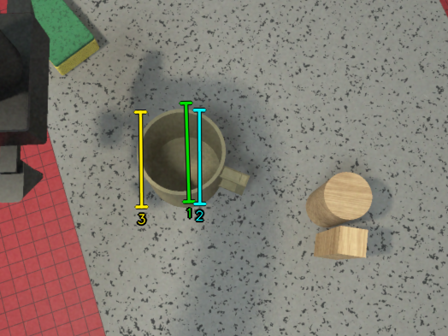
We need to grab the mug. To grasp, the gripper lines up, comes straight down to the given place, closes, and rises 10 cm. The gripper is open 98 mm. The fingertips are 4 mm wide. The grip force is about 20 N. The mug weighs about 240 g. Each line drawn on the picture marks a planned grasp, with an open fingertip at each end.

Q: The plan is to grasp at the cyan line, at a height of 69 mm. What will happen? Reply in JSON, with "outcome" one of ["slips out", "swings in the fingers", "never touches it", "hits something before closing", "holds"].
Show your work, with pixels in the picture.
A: Open fingertips: (199, 110) and (199, 203)
Way in: clear.
The fingers overlap it by 20 mm from their tips.
Width at the pads: 79 mm
Once gripped, the pads press on it about 20° from head-on.
Weight: about 240 g
Center of mass: (189, 165), 12 mm horizontally from the middle of where it's gripped
The pads can hold that.
Answer: {"outcome": "holds"}
